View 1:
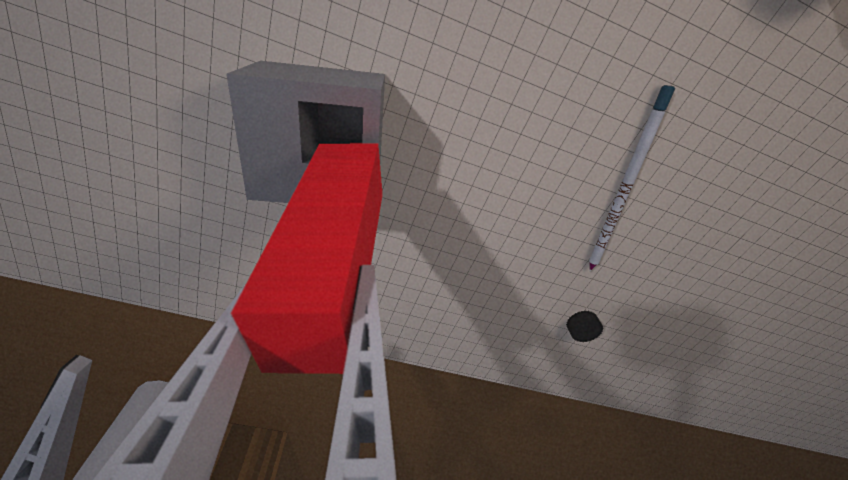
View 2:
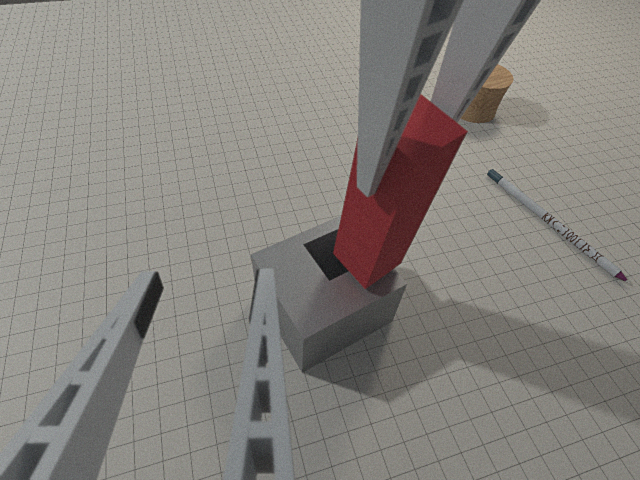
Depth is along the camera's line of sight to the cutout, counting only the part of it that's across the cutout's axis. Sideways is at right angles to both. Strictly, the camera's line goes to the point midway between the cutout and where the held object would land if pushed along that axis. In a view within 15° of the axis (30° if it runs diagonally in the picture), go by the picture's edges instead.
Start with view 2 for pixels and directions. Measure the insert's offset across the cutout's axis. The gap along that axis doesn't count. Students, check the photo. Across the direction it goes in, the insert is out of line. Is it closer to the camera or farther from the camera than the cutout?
Closer
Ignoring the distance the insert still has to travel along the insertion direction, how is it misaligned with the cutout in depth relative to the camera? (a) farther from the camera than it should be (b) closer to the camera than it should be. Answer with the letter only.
b
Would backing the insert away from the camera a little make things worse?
No
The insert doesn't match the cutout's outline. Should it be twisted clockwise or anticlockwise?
clockwise
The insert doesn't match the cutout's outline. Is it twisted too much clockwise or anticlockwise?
anticlockwise
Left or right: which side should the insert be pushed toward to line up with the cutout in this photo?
left
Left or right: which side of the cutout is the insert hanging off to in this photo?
right
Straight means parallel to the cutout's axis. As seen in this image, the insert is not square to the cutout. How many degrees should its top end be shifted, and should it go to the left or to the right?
3 degrees, to the left
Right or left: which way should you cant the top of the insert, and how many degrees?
Left, 3 degrees
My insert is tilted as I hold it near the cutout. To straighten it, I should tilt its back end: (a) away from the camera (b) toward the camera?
a
